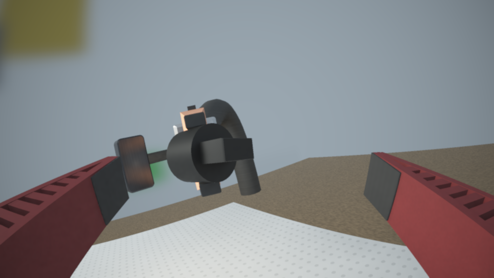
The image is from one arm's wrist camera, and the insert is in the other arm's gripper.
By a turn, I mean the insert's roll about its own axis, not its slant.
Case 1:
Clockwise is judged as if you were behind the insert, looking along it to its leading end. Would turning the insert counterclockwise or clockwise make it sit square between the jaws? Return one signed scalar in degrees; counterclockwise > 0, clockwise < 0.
-9

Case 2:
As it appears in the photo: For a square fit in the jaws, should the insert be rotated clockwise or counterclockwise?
counterclockwise

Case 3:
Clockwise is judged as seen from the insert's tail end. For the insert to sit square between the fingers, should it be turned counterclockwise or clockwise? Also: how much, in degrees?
9° clockwise

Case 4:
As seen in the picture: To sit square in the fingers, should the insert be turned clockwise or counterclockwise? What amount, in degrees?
9° counterclockwise
